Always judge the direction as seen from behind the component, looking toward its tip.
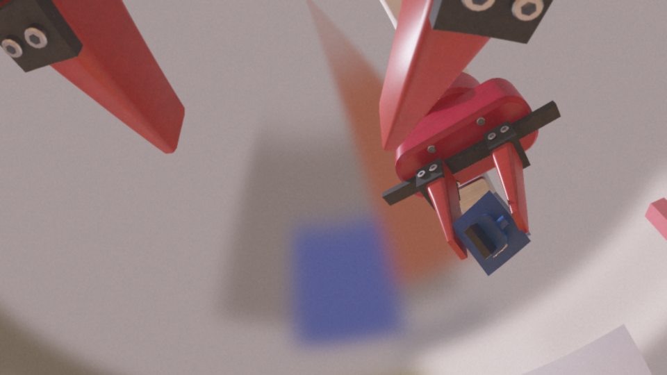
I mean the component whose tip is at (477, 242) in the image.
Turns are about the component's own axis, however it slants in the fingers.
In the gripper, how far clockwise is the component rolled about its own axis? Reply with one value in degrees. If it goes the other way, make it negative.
+17

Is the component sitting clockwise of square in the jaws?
yes

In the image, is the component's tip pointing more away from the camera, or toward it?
toward
